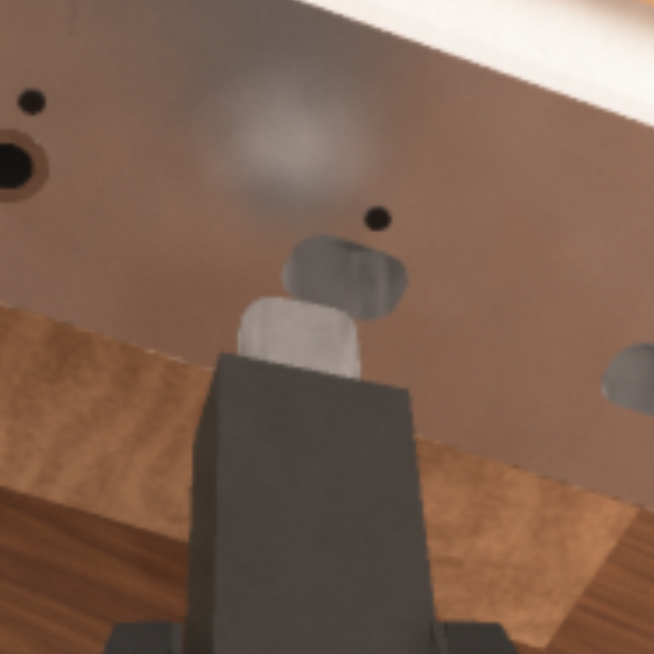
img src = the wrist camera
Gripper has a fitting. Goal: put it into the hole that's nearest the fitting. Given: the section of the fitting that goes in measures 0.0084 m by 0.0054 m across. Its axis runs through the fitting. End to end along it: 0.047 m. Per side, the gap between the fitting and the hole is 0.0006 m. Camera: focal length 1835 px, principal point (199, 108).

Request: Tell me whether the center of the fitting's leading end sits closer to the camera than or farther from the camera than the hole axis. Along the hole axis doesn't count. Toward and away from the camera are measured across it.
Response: closer
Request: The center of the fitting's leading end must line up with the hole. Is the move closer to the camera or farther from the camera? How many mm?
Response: 2.0 mm farther
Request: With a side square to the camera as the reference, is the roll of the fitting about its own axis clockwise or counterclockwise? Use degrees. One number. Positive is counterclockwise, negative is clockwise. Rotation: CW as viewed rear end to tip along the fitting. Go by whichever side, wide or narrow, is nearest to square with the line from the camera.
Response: -16
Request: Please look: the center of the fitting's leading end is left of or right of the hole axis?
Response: left
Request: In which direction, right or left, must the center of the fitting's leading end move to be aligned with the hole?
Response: right
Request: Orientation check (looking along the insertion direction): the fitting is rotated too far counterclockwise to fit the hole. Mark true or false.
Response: True
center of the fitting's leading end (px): (297, 330)
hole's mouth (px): (345, 278)
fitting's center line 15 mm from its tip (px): (302, 471)
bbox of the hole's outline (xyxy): [282, 235, 407, 320]
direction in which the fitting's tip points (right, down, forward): [0.02, -0.51, 0.86]
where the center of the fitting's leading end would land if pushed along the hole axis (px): (294, 259)
